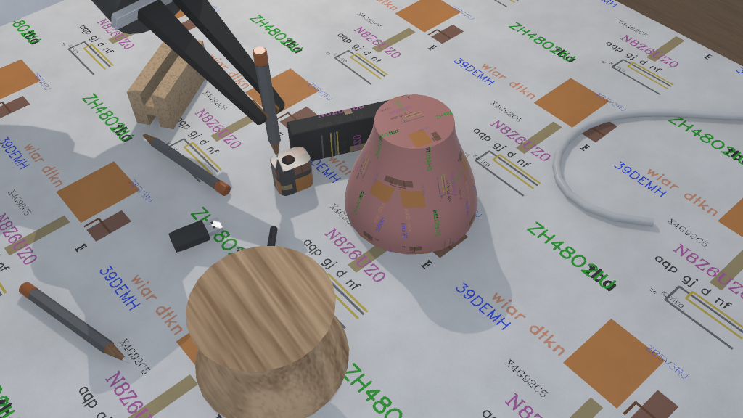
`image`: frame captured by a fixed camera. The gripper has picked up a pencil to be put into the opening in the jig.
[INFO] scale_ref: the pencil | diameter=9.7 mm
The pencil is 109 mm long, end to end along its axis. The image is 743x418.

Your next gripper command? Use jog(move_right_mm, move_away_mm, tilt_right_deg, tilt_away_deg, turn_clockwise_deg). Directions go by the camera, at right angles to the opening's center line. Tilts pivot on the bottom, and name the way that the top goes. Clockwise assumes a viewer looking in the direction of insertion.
jog(8.2, -3.1, 1, 4, 0)
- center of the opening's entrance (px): (288, 159)
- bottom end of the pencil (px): (277, 157)
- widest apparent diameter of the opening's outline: 13 px
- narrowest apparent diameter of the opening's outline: 9 px
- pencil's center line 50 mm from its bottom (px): (269, 112)
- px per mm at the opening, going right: 1.3
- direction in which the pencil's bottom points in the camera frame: [0.01, 0.61, 0.80]
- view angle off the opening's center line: 45°
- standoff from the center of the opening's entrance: 1.4 mm
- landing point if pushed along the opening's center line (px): (277, 158)
